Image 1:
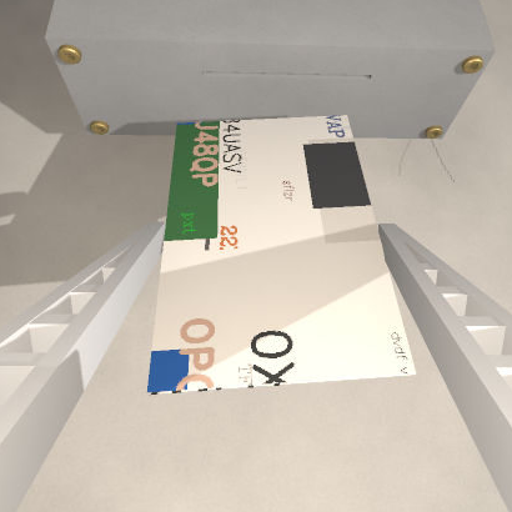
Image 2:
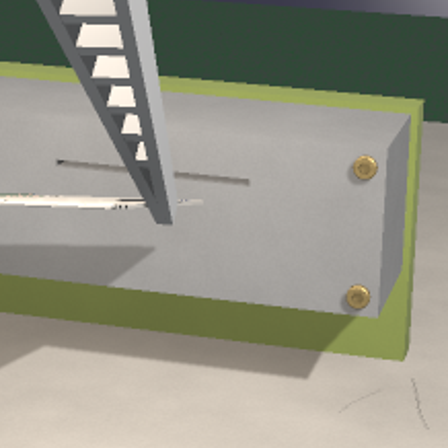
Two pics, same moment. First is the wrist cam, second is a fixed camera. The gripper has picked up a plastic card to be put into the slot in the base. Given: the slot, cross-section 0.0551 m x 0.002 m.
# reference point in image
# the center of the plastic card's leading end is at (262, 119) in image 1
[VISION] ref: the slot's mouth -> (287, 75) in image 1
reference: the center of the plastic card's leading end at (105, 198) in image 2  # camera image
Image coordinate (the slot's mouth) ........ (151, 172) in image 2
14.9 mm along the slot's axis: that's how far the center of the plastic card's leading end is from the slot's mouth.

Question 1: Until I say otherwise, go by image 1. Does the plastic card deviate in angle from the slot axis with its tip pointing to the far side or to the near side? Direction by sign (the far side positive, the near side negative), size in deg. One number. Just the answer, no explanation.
14.3

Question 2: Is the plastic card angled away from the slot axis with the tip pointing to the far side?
Yes

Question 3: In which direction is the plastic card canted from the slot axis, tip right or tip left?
Left

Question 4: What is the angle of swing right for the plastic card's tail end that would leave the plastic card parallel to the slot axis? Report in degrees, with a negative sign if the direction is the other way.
-2.3

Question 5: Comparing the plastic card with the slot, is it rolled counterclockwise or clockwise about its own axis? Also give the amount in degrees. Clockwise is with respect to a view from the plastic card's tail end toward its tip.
Counterclockwise, 3.7 deg

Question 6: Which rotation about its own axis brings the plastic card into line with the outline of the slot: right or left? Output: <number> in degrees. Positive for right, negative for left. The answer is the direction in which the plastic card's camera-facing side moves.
3.7

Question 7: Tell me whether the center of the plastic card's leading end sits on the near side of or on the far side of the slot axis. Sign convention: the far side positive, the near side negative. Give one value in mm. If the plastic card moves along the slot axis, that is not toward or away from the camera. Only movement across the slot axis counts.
3.5

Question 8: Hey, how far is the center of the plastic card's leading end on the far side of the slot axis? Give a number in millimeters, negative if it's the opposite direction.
3.5
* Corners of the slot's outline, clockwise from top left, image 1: (203, 71), (370, 75), (369, 79), (203, 75)
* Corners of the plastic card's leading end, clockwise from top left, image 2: (13, 193), (198, 200), (198, 204), (13, 197)
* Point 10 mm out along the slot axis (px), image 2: (141, 182)
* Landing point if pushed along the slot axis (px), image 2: (122, 185)
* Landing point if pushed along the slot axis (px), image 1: (261, 83)

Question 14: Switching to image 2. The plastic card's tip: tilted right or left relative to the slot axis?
Left
